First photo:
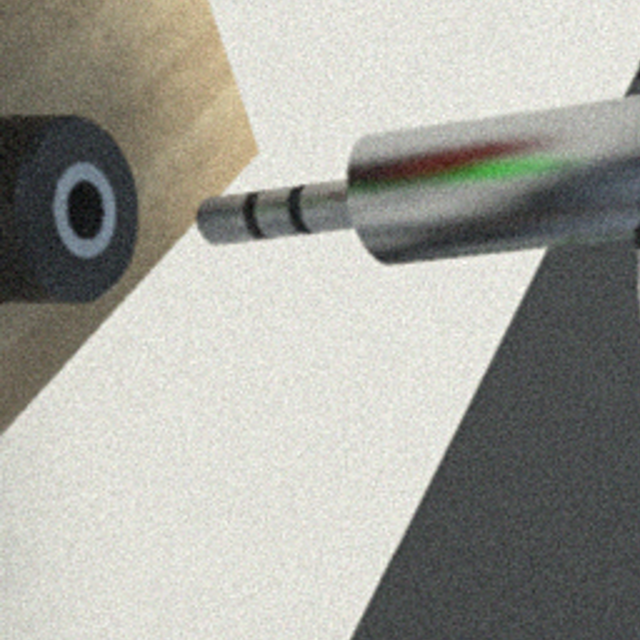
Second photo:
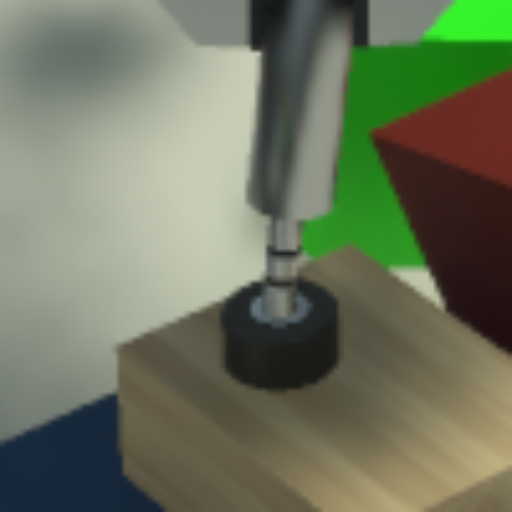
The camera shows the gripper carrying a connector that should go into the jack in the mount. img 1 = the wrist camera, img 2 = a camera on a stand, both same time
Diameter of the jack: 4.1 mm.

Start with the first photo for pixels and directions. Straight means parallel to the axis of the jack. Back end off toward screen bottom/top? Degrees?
Toward screen top, 7°
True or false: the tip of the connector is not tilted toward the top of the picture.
True
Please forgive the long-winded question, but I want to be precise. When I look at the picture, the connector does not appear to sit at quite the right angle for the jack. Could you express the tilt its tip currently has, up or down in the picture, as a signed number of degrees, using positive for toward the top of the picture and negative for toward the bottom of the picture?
-7°
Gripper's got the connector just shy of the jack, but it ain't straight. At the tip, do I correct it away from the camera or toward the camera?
Toward
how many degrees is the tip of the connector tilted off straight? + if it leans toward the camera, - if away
-3°
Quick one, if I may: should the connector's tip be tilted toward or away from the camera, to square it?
Toward
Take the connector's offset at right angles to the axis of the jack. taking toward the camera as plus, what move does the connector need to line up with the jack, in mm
+7.3 mm
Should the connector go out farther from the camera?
No
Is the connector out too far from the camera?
Yes
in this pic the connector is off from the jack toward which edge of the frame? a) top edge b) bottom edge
b
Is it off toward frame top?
No
